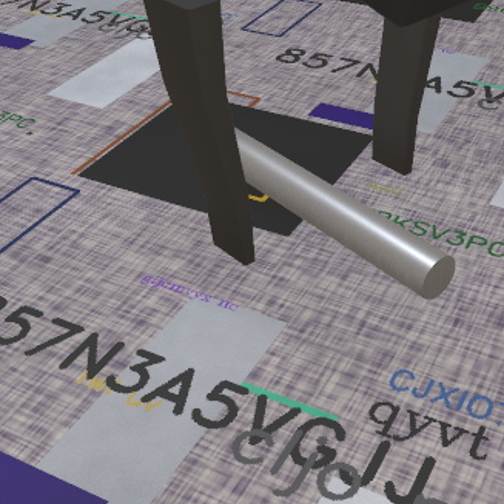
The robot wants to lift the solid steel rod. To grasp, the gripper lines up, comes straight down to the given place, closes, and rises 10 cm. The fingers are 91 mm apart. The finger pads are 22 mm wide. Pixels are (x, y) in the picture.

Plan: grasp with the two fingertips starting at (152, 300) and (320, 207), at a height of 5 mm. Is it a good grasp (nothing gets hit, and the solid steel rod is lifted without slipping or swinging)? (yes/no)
no
